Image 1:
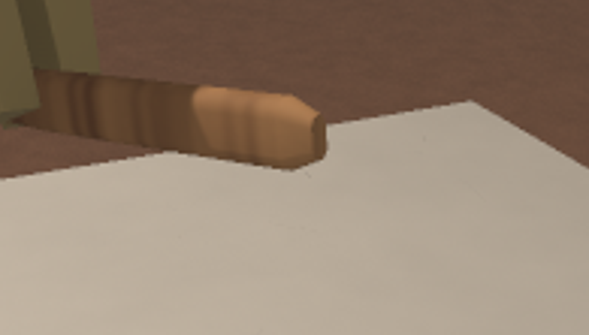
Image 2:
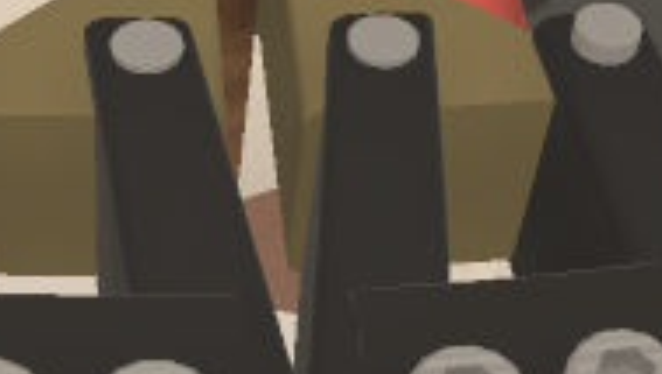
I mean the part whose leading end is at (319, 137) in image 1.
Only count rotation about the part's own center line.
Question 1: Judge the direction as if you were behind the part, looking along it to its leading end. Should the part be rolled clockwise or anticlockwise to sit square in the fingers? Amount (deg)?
9.9° anticlockwise
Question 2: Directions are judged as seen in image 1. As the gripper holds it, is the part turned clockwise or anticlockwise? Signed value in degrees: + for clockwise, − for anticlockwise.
-9.9
